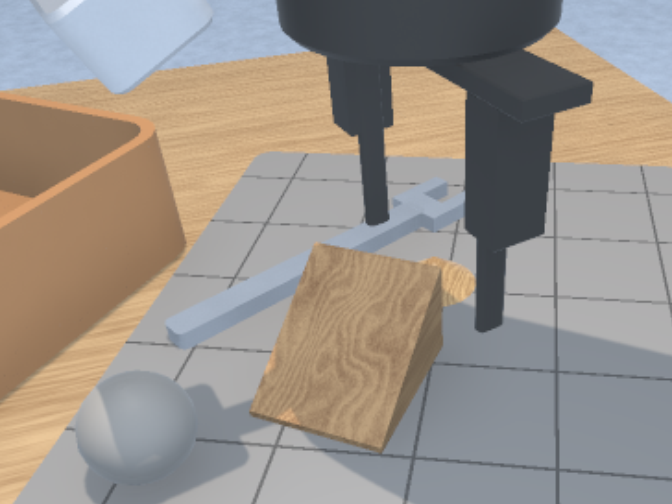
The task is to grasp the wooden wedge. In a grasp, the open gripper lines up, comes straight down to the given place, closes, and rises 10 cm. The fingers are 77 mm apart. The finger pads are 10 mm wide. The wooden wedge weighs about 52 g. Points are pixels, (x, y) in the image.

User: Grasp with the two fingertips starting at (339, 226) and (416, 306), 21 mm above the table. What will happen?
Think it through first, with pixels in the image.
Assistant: Way in: a finger hits the wooden wedge at (427, 266).
Answer: A finger hits the wooden wedge on the way in.
